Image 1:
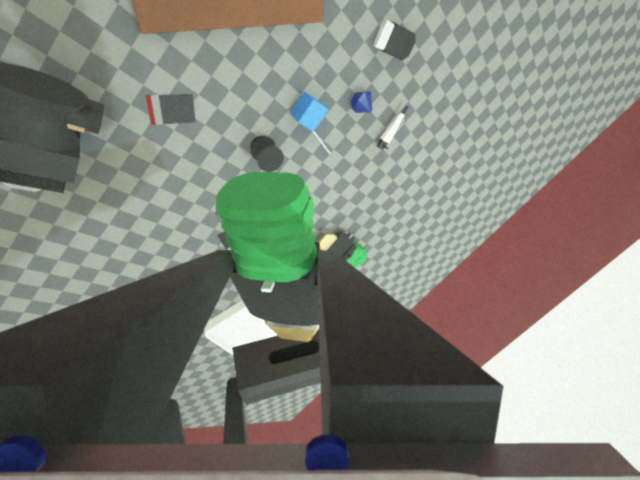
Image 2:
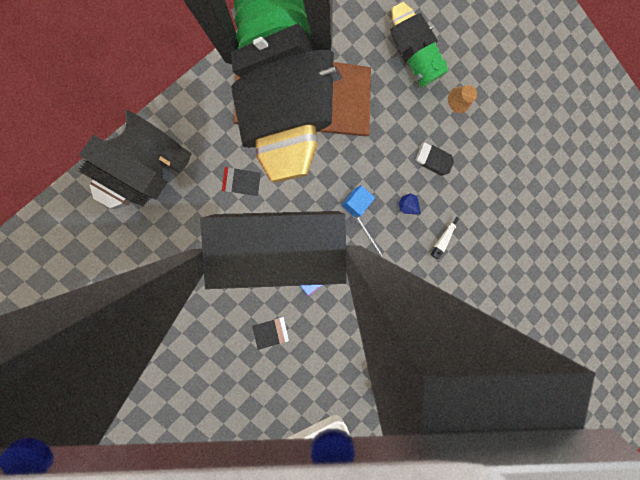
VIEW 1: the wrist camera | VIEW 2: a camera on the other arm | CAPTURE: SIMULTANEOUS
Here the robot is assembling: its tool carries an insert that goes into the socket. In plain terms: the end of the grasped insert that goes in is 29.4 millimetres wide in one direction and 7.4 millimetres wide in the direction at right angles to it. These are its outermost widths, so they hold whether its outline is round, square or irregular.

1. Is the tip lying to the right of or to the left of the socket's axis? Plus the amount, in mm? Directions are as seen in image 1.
1 mm right
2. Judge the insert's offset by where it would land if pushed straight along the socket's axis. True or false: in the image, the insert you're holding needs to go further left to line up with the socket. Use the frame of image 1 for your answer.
True
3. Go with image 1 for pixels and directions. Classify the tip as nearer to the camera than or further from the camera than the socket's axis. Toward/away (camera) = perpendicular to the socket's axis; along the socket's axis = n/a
further
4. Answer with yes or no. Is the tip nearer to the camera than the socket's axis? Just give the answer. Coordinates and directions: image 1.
no
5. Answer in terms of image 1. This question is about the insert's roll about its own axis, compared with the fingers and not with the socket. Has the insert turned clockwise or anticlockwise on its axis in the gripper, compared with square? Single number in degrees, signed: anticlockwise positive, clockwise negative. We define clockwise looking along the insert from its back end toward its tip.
-13
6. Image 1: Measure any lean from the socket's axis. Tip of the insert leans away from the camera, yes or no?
No
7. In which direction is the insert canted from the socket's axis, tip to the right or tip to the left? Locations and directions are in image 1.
right
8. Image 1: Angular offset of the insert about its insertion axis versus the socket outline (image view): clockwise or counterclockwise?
clockwise
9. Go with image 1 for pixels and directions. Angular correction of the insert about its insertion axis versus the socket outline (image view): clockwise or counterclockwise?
counterclockwise
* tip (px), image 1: (295, 336)
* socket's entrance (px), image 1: (294, 352)
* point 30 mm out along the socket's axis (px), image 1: (292, 329)
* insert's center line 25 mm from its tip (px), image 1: (287, 306)
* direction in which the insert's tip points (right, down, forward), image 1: [0.09, 0.77, 0.63]
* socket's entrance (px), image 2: (286, 213)
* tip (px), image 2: (288, 178)
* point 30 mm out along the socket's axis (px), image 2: (284, 142)
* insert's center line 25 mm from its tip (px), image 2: (283, 122)
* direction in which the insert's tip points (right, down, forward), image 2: [0.09, 0.99, -0.09]
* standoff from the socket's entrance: 15 mm
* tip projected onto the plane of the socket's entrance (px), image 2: (289, 213)
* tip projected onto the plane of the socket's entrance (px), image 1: (295, 347)
